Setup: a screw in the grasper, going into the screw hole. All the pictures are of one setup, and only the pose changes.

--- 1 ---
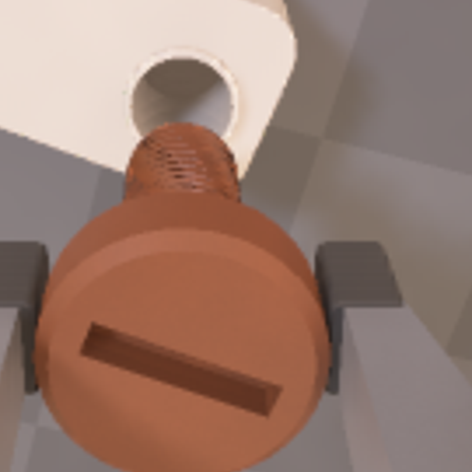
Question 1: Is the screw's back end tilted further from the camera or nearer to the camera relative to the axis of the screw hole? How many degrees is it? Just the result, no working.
0 degrees

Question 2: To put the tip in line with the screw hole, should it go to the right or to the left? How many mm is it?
0.0 mm

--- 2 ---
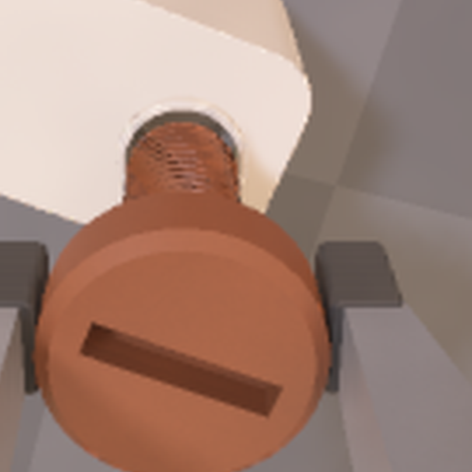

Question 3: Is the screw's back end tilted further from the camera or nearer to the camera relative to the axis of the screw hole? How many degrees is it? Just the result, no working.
0 degrees

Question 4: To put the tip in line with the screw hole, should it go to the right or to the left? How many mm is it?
0.0 mm

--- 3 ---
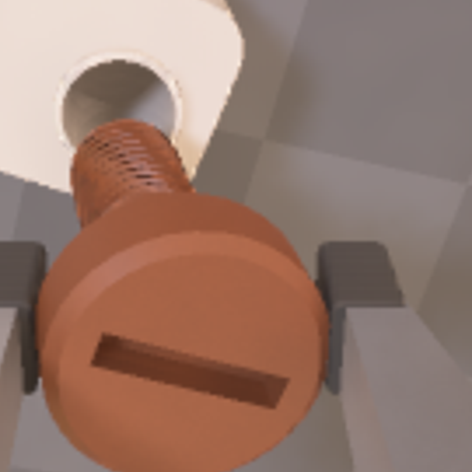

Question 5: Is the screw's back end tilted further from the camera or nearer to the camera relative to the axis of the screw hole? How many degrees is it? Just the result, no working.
1 degree further

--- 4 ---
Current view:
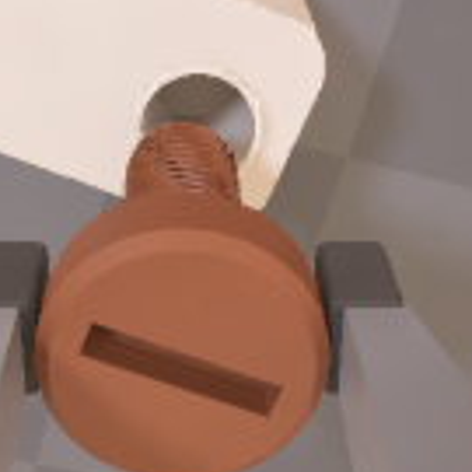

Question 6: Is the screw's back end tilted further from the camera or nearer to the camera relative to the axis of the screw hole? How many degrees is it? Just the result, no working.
0 degrees

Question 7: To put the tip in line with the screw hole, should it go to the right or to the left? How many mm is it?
3.0 mm right

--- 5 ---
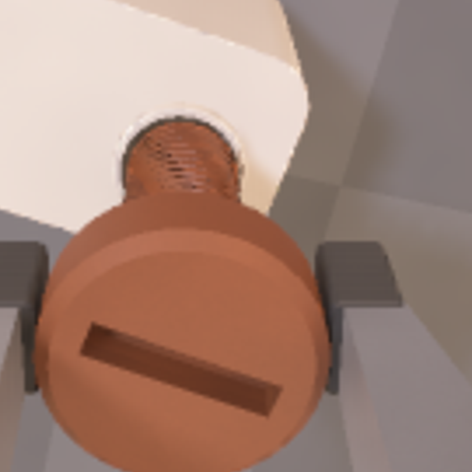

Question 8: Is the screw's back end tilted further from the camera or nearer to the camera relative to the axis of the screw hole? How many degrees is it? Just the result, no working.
0 degrees

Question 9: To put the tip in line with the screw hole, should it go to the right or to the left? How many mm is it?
0.4 mm left

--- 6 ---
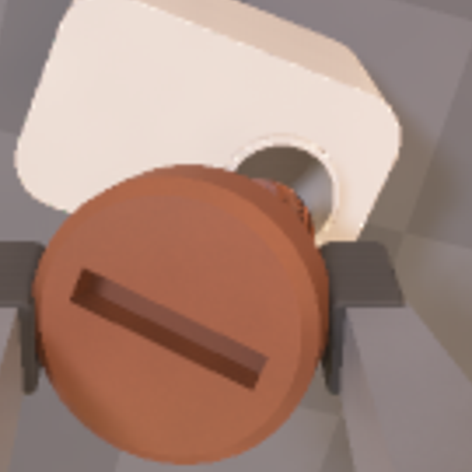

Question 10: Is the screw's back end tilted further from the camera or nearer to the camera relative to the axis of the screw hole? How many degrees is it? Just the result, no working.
12 degrees nearer

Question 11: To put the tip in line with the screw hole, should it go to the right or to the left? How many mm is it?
4.8 mm right

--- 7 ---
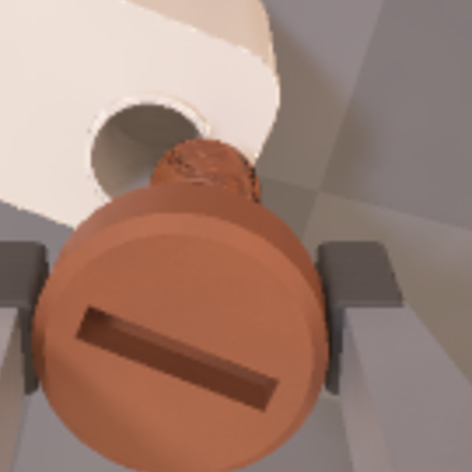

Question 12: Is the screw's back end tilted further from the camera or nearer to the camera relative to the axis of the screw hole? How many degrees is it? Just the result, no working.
2 degrees nearer

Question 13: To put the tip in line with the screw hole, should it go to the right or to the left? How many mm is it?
10.3 mm left

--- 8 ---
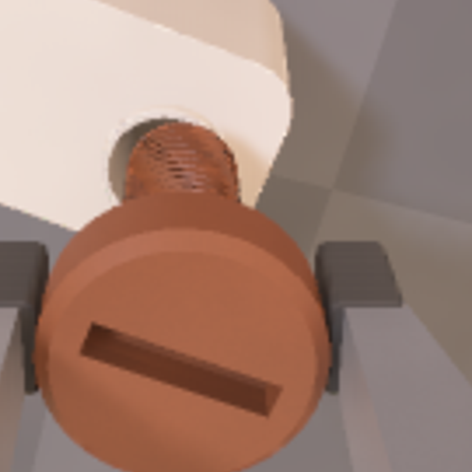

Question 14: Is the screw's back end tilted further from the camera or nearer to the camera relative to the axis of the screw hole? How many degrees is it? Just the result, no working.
1 degree nearer

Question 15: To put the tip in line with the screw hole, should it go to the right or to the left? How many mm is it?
3.1 mm left
